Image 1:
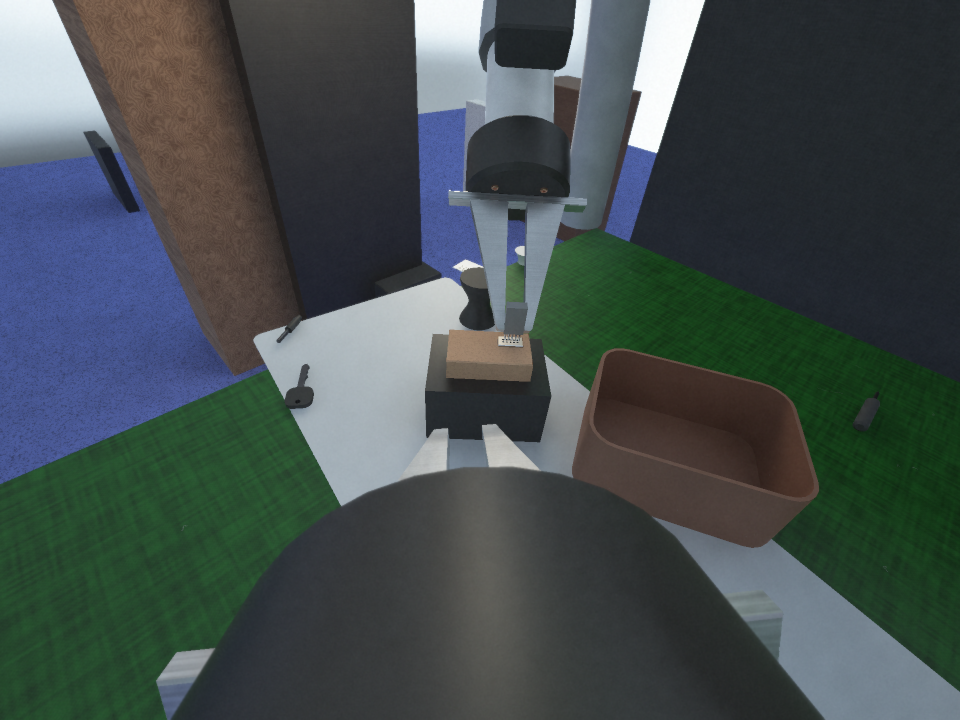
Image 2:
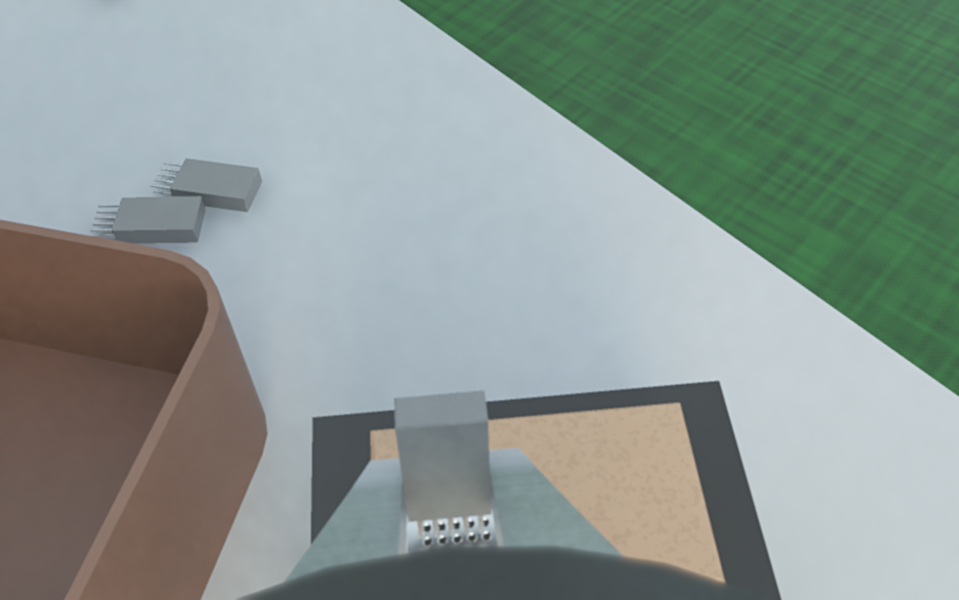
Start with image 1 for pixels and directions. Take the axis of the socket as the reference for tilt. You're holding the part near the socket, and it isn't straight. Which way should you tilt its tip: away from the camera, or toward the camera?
toward
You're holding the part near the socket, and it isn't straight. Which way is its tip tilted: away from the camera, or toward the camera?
away
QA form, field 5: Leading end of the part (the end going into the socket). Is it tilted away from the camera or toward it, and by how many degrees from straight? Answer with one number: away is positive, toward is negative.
7.7°
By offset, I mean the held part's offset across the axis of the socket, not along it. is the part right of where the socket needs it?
yes
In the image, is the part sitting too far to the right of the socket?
Yes
